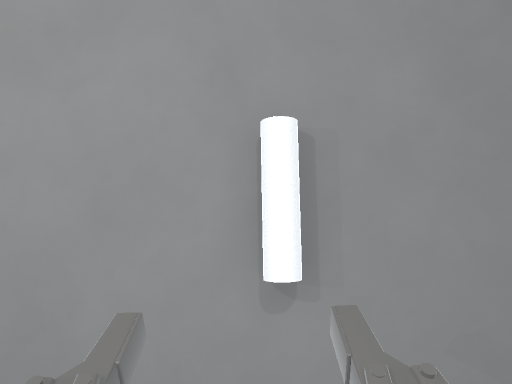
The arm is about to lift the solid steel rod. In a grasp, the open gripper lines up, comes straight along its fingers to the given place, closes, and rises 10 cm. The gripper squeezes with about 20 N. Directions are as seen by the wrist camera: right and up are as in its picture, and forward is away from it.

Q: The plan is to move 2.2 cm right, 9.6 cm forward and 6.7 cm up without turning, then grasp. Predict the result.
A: It slips out of the fingers as they lift.

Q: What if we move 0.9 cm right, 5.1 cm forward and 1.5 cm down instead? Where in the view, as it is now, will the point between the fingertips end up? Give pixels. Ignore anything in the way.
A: [258, 315]

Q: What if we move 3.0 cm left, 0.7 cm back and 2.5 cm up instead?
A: [159, 263]
